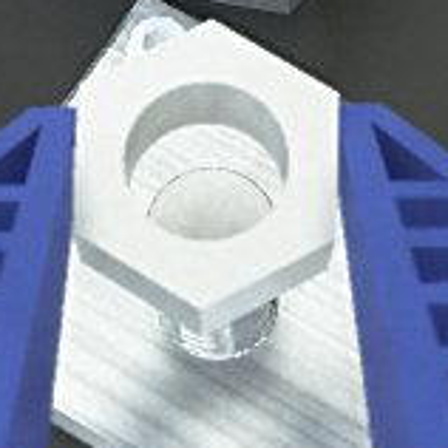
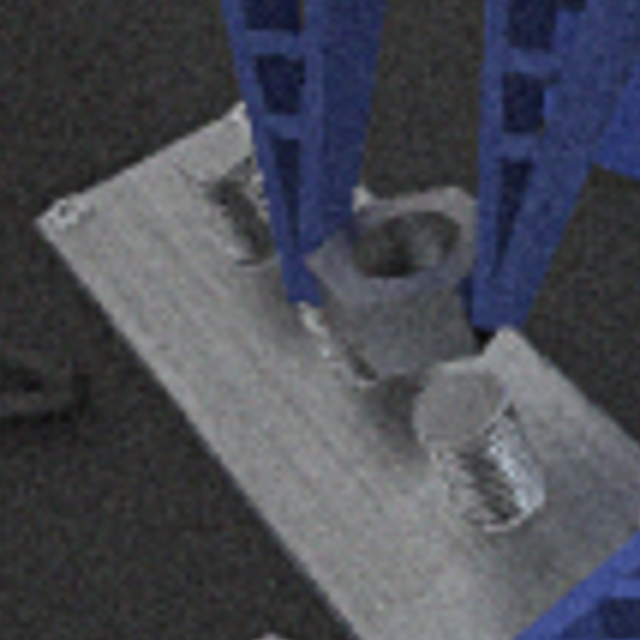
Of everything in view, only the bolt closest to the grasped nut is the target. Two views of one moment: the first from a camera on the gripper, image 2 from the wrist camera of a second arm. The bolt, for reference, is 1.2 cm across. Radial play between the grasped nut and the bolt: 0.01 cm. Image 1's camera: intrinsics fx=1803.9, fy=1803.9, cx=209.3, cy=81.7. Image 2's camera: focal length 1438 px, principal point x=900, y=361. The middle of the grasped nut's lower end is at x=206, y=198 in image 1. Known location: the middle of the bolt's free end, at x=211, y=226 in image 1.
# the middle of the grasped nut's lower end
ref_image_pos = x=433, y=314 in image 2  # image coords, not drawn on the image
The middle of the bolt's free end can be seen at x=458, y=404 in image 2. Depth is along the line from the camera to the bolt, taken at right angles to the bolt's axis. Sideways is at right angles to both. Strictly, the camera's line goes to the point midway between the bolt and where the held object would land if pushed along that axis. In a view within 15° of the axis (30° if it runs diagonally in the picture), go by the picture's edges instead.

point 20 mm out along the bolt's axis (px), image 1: x=202, y=126
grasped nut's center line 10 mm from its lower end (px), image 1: x=206, y=161
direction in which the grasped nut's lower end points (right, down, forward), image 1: [0.00, 0.33, 0.94]
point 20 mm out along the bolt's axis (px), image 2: x=401, y=291
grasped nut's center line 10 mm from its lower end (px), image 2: x=406, y=245
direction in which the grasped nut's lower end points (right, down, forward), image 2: [0.08, 0.74, 0.67]
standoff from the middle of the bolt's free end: 13.0 mm
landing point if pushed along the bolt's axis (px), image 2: x=468, y=386
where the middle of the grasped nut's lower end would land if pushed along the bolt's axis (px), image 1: x=212, y=258

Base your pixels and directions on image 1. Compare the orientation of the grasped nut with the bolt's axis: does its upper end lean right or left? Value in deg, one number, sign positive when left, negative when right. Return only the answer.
-1

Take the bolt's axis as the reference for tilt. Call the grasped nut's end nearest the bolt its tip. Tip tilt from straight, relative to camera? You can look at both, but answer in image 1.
8° away from the camera.

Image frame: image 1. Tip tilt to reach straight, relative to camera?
8° toward the camera.

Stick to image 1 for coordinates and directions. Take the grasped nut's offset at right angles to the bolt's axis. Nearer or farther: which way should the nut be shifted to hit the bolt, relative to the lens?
Farther

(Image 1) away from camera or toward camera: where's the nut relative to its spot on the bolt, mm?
toward camera, 2.9 mm
